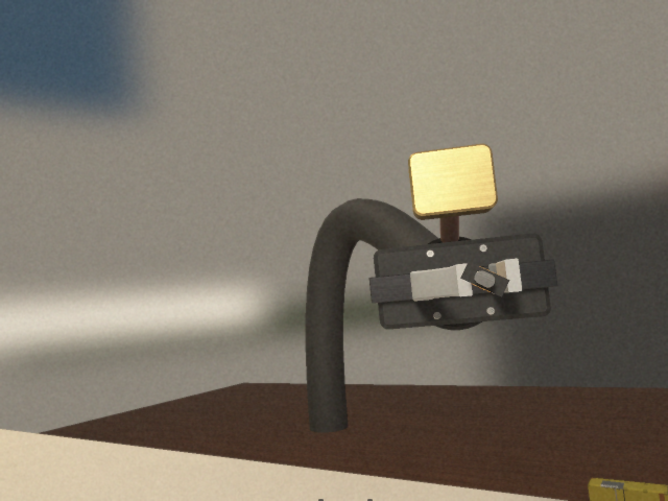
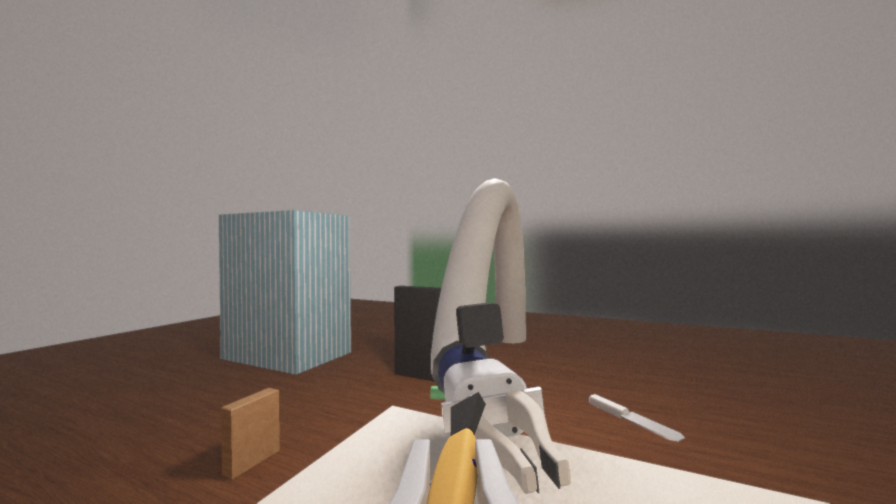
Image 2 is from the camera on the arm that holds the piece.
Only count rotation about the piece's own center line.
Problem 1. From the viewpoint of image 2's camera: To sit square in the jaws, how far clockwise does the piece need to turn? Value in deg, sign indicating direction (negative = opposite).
31
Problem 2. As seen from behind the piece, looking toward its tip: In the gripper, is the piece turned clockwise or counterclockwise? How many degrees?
Counterclockwise, 31°
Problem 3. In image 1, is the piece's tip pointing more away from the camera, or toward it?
Toward
